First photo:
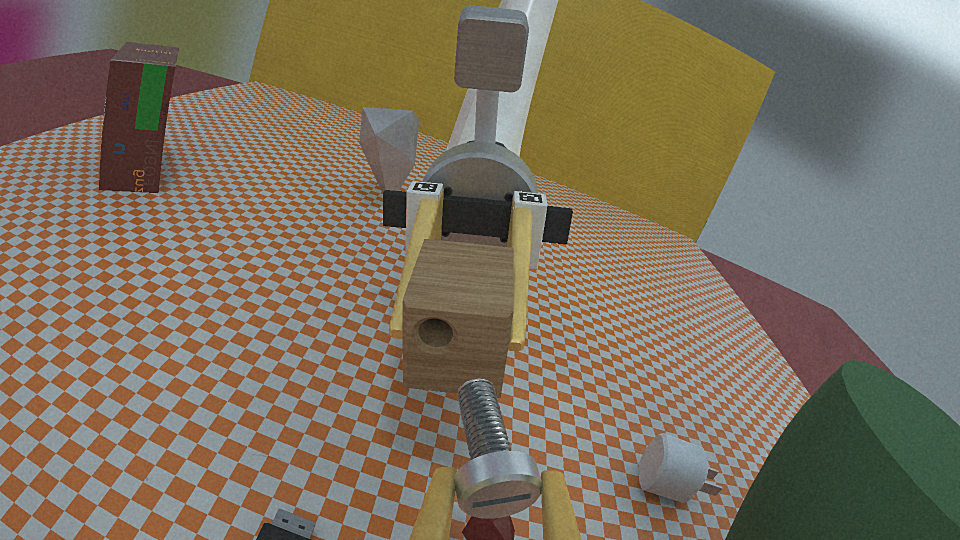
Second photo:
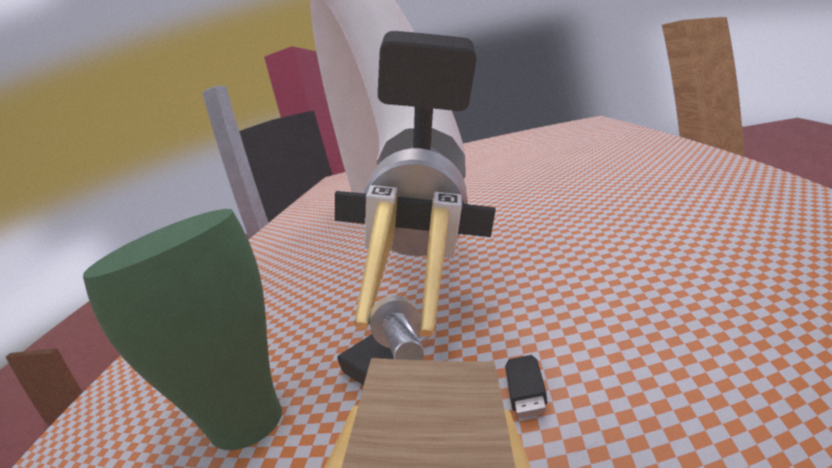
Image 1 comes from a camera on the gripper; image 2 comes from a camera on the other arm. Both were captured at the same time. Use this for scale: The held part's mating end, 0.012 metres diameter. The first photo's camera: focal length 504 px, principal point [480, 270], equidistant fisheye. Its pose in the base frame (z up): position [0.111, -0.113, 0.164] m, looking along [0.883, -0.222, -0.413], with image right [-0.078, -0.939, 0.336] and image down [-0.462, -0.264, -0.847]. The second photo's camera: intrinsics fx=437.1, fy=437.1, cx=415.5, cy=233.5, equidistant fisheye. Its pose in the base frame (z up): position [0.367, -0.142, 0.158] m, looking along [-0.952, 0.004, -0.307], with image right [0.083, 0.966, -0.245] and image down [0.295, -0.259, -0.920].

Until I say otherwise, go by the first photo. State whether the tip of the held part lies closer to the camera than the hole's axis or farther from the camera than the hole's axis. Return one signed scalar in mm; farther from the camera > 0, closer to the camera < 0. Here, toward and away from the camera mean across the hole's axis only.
0.2
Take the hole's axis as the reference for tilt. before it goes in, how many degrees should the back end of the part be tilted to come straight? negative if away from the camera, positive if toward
+5°
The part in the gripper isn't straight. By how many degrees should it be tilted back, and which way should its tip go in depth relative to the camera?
5°, tip away from the camera
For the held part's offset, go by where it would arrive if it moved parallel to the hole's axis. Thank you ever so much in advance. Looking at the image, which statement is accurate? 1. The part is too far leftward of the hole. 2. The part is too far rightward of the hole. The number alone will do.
2
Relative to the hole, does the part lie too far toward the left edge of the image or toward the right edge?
It lies too far toward the right edge.
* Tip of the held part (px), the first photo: [475, 390]
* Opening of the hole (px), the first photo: [434, 336]
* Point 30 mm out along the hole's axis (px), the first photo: [421, 394]
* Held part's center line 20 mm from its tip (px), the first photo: [487, 442]
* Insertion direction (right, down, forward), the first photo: [0.06, -0.48, 0.87]
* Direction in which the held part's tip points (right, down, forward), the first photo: [-0.18, -0.57, 0.80]
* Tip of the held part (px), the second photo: [409, 355]
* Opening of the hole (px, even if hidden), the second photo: [454, 391]
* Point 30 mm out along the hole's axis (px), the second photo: [452, 345]
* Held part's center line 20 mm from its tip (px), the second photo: [400, 334]
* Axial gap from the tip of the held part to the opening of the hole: 24.1 mm
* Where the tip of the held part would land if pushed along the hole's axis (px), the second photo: [404, 392]
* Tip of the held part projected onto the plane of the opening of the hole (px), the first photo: [480, 343]
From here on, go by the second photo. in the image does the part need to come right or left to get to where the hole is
right
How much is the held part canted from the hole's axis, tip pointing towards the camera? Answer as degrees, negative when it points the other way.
6
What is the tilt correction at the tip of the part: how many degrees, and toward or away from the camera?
6° away from the camera
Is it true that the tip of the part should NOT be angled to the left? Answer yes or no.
no
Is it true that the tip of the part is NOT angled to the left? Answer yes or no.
yes
